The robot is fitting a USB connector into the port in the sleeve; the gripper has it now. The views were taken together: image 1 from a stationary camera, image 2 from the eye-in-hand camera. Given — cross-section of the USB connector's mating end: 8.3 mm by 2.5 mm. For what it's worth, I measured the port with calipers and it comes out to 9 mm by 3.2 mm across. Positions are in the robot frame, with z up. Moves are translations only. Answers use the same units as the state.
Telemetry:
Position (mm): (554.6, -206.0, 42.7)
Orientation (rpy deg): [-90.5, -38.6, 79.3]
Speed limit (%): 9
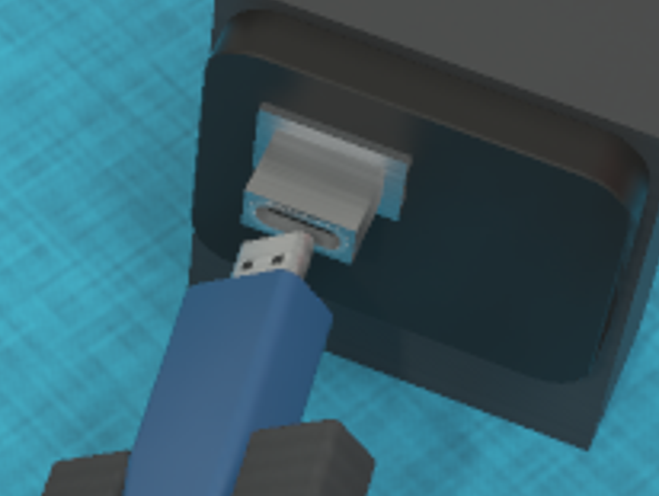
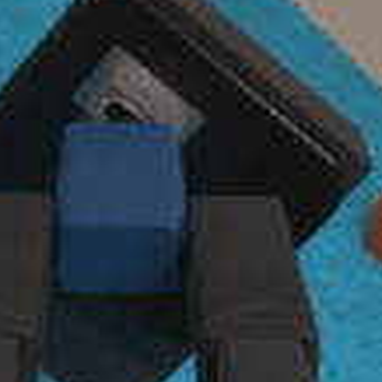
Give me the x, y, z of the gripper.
(554.6, -206.0, 42.7)
